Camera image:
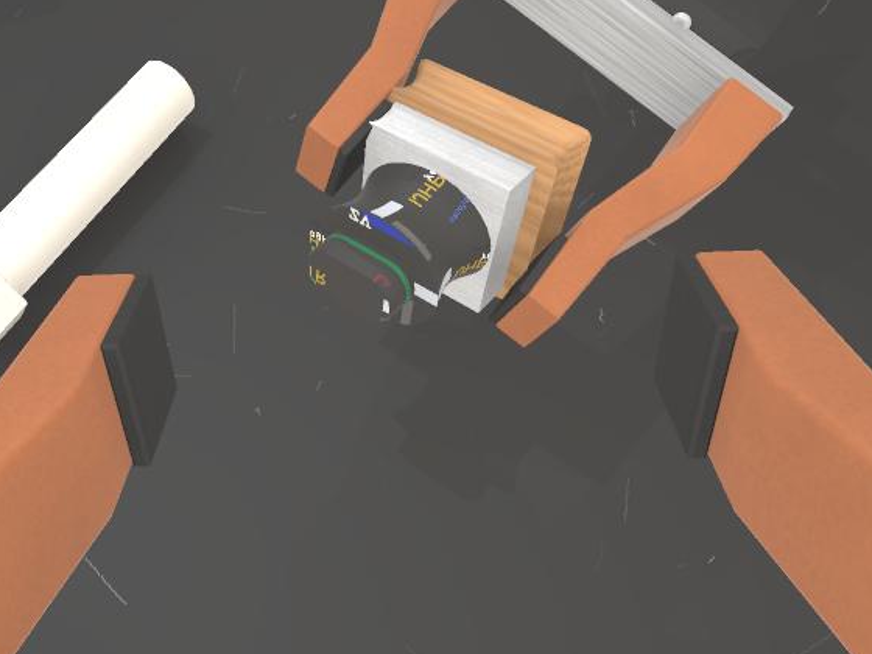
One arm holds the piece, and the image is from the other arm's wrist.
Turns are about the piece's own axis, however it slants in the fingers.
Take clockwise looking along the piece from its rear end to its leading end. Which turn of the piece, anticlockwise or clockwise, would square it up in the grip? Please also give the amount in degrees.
anticlockwise, 20 degrees
